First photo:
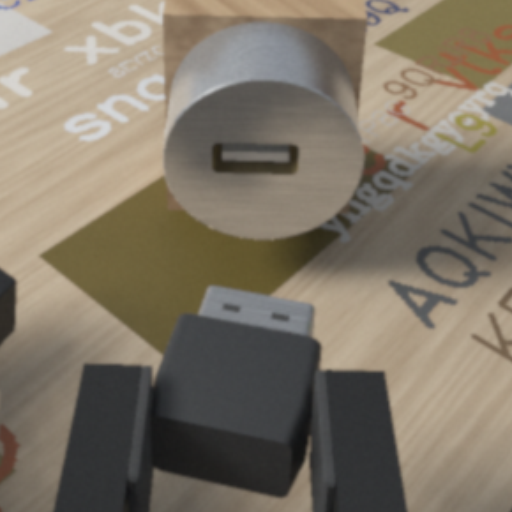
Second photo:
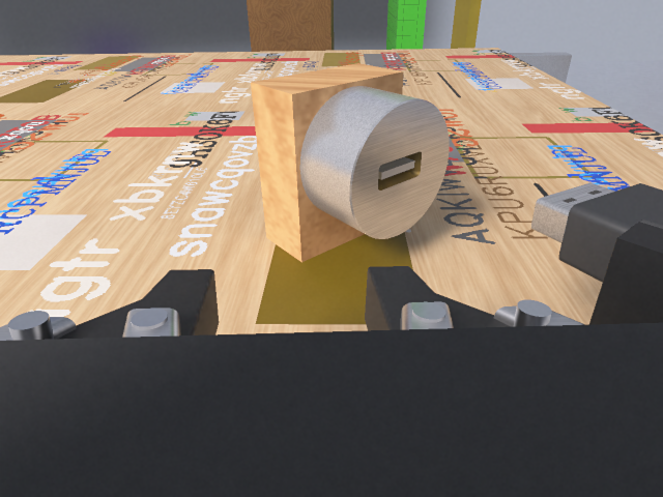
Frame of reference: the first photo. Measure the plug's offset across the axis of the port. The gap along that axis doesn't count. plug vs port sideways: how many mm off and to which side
0.7 mm, right
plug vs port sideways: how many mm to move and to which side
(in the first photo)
0.7 mm, left
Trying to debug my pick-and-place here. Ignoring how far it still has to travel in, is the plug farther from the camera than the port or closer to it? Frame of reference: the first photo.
Closer
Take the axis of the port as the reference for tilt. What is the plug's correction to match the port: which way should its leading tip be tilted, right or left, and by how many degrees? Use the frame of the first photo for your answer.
Left, 12 degrees
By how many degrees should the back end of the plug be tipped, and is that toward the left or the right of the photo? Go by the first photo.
12°, toward the right.
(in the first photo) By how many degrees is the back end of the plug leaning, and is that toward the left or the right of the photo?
12°, toward the left.
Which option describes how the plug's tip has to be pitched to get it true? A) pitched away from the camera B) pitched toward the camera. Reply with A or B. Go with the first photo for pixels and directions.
B
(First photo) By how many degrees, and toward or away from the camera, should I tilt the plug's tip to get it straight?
3 degrees, toward the camera.
